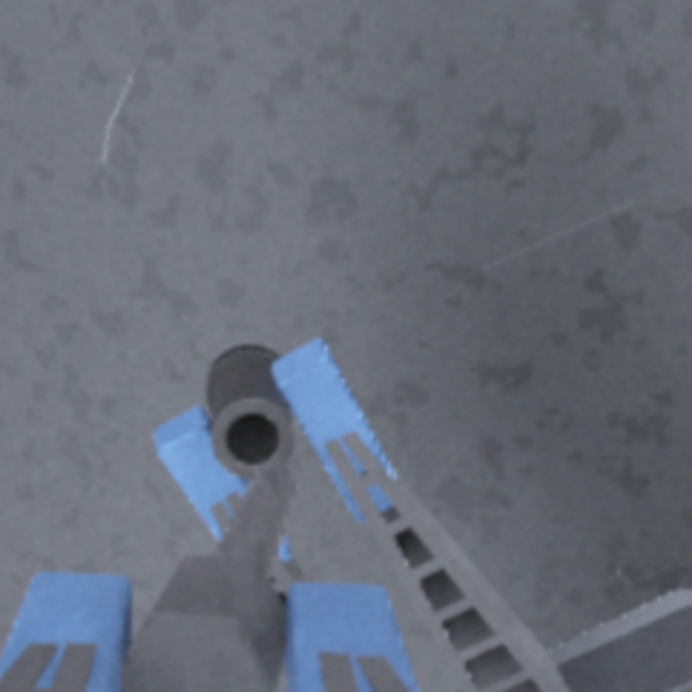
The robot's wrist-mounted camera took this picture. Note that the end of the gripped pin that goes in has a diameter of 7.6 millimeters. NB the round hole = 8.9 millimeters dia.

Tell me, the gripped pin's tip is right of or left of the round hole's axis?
Right
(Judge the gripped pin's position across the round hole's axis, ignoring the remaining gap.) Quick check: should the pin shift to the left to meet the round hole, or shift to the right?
It should shift to the left.
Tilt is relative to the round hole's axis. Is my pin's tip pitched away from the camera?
Yes.
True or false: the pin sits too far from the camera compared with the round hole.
True
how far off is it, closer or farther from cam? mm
farther, 5.2 mm
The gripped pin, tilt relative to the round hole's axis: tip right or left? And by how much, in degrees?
Right, 7°
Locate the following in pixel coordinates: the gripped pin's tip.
(274, 486)
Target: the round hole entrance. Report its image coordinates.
(252, 440)
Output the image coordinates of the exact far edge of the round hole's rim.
(255, 465)
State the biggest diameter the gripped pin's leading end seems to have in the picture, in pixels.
47 px
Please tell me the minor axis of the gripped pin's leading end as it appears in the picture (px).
46 px
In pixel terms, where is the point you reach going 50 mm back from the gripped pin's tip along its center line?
(231, 589)
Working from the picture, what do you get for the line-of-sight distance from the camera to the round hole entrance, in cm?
17.2 cm
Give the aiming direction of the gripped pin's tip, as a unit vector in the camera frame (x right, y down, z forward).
[0.15, -0.31, 0.94]
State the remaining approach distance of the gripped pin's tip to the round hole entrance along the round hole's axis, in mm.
8.9 mm
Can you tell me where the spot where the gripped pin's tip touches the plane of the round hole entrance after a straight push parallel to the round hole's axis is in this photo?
(272, 468)
